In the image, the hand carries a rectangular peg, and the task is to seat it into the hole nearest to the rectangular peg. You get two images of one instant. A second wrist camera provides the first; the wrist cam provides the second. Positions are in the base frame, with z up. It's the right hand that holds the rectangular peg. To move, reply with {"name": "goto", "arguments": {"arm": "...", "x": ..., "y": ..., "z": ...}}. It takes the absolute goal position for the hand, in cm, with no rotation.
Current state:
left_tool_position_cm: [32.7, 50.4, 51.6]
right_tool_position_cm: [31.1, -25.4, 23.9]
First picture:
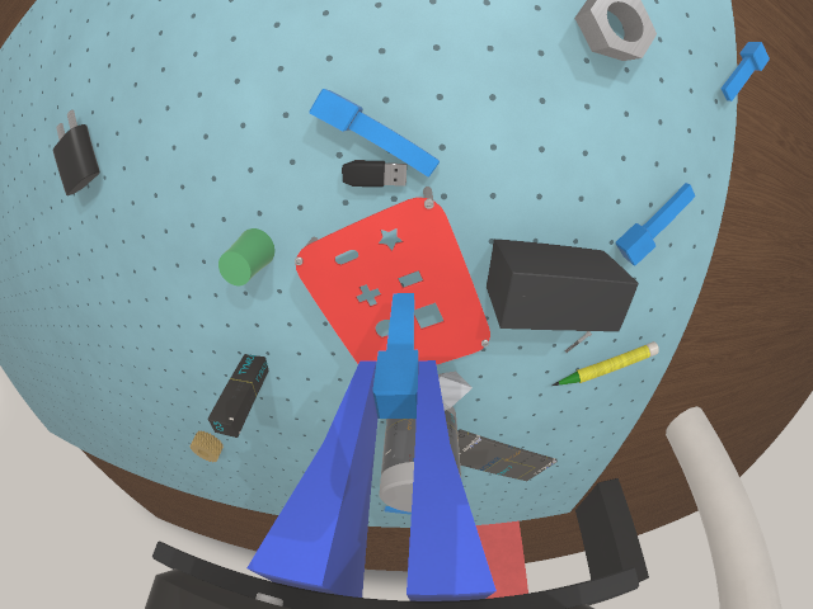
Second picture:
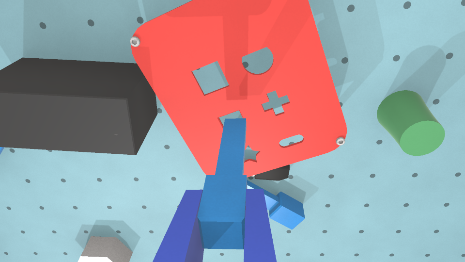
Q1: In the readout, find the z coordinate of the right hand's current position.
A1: 23.9 cm

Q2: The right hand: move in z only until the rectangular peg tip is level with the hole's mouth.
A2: {"name": "goto", "arguments": {"arm": "right", "x": 31.1, "y": -25.4, "z": 22.9}}

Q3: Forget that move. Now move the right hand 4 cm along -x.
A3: {"name": "goto", "arguments": {"arm": "right", "x": 27.1, "y": -25.4, "z": 23.9}}
